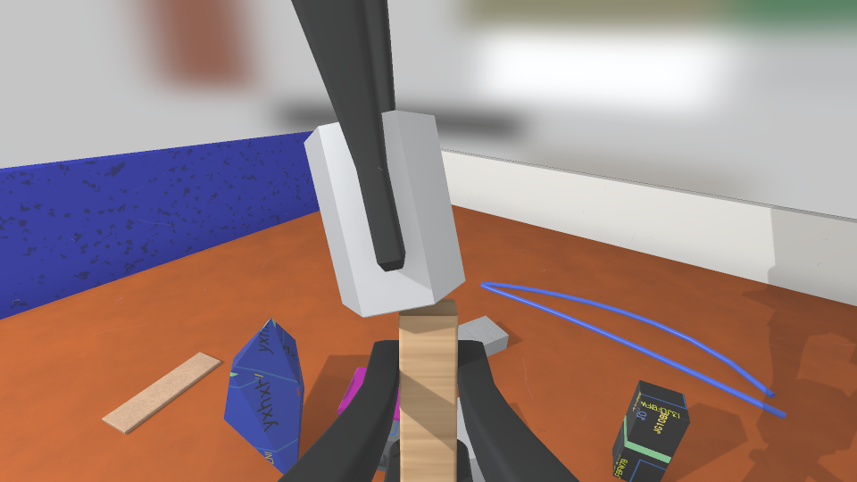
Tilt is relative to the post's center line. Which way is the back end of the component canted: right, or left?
It's canted left.
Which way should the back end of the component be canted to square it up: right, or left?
It should be canted right.
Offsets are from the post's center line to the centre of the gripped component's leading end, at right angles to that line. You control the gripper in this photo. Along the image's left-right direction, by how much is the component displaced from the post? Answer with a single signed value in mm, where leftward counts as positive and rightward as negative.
+5.6 mm
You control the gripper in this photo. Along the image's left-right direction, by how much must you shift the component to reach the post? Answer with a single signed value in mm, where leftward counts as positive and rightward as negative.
-5.6 mm
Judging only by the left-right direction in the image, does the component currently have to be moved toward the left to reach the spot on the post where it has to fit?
No
